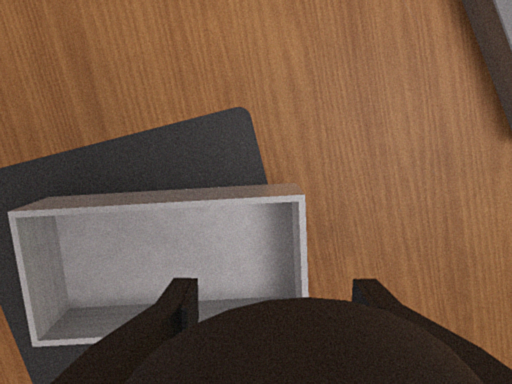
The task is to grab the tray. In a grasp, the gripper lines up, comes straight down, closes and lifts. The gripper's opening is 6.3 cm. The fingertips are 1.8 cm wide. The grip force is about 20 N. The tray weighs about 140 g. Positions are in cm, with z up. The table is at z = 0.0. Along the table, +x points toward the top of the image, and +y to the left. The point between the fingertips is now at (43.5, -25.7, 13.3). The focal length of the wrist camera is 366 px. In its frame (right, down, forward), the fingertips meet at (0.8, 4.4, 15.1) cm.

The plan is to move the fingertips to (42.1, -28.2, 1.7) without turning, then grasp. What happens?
It's held firmly, and lifts cleanly.

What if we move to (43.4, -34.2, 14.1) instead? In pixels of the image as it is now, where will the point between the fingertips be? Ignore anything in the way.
(491, 309)

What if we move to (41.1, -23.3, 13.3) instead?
(217, 351)

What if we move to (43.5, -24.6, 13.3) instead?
(247, 298)

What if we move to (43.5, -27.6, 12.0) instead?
(316, 284)
